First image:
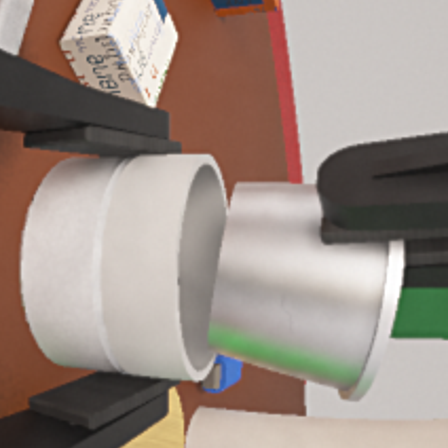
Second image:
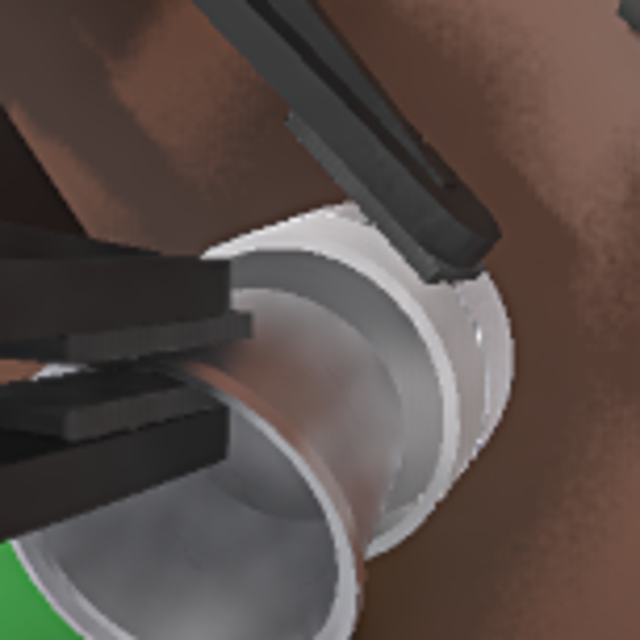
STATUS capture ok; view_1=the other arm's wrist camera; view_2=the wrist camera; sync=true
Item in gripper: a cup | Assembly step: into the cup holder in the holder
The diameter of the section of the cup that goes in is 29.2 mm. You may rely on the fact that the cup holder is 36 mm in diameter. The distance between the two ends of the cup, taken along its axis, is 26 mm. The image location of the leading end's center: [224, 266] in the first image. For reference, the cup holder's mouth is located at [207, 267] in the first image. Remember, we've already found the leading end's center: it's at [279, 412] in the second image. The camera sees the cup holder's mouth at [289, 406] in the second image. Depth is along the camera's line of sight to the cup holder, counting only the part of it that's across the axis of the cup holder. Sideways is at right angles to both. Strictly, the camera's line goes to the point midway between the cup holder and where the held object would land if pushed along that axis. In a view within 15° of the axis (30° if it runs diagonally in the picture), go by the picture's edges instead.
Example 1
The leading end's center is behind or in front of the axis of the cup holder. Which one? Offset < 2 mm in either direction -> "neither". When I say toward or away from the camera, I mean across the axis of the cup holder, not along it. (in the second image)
neither
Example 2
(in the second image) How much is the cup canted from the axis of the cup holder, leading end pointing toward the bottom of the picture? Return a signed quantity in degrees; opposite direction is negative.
-8
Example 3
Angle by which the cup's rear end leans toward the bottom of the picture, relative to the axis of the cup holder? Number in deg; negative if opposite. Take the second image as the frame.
8
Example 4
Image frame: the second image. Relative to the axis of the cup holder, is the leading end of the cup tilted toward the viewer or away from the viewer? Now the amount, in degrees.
toward, 7°
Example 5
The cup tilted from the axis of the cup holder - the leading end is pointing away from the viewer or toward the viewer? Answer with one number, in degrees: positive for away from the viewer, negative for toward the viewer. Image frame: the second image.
-7
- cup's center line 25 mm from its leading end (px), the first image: [367, 289]
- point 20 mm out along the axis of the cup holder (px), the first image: [324, 270]
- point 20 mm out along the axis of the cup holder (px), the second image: [204, 465]
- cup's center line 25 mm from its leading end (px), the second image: [165, 538]
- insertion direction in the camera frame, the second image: [0.48, -0.15, 0.86]
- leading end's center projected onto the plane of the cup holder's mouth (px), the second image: [290, 404]
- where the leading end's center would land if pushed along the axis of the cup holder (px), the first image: [207, 266]
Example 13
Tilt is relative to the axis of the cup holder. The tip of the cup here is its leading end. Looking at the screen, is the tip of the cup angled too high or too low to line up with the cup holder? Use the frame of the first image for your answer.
Too high
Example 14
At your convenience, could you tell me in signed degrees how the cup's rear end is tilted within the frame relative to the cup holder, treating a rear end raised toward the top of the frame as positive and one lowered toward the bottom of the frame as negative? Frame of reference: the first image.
-8°
